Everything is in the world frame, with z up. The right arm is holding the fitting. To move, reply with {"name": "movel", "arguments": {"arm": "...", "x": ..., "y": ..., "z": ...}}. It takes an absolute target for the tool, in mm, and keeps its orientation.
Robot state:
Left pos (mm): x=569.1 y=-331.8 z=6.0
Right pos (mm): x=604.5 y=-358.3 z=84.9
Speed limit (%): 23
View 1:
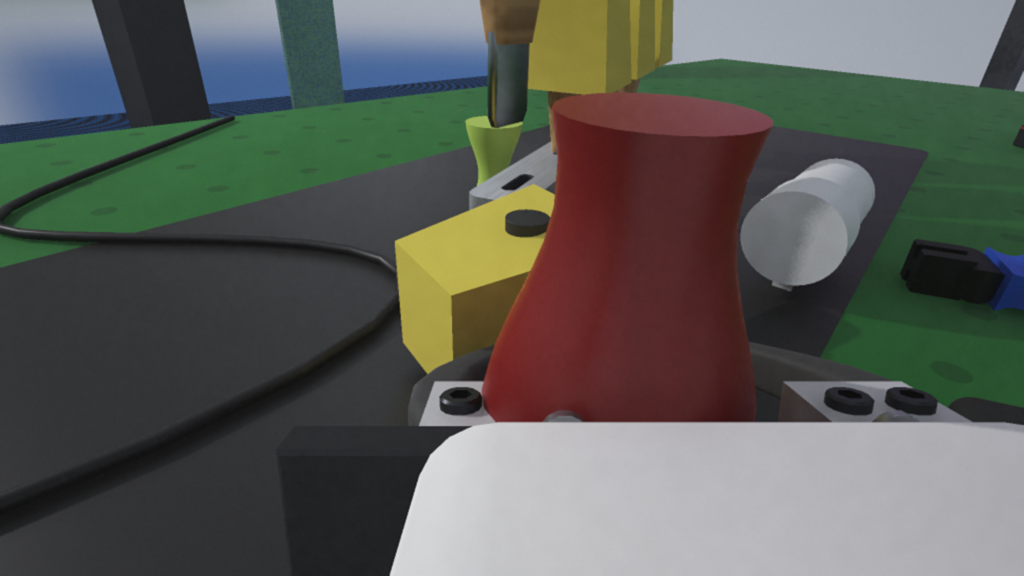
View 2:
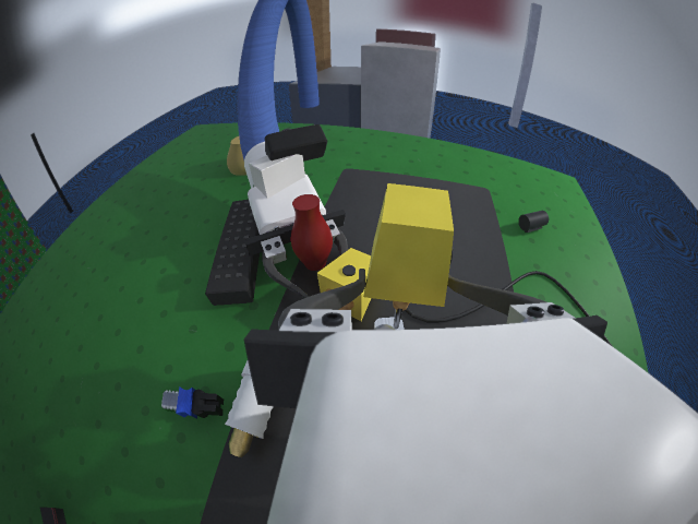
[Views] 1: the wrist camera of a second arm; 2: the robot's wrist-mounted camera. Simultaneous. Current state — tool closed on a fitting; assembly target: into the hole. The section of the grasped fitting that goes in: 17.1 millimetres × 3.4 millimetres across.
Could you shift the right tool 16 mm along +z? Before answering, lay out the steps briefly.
Now at x=604.5 y=-358.3 z=84.9
Move by x=0.0 y=0.0 z=16.0
x: 604.5 + 0.0 = 604.5
y: -358.3 + 0.0 = -358.3
z: 84.9 + 16.0 = 100.9
Final answer: {"name": "movel", "arguments": {"arm": "right", "x": 604.5, "y": -358.3, "z": 100.9}}
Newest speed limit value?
23%
